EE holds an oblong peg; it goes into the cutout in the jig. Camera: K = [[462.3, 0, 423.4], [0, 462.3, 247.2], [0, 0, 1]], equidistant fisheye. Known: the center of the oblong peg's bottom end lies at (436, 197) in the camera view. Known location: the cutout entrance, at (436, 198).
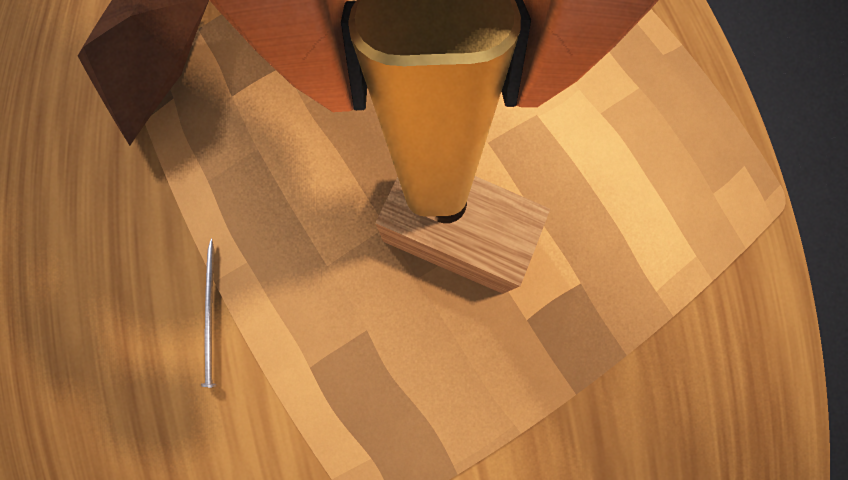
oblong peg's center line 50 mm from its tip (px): (436, 154)
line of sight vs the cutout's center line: 16°
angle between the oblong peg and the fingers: 26°
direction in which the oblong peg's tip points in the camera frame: [0.03, 0.10, 0.99]
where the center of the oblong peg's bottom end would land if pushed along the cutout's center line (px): (435, 202)

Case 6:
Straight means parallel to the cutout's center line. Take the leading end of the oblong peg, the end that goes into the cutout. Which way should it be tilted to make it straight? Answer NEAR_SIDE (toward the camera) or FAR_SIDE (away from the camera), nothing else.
NEAR_SIDE

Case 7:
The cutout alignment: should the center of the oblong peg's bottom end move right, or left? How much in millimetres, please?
0 mm

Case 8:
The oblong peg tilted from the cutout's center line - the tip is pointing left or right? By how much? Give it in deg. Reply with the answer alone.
right, 1°

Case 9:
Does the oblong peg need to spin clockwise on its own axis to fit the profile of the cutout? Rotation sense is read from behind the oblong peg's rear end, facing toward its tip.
yes

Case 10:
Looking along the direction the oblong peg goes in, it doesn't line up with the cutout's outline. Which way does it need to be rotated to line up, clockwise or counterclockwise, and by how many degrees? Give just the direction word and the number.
clockwise 26

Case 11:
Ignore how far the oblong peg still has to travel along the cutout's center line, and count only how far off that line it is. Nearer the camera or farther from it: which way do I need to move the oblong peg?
Farther from it.

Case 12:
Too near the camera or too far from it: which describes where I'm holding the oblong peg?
Too near the camera.
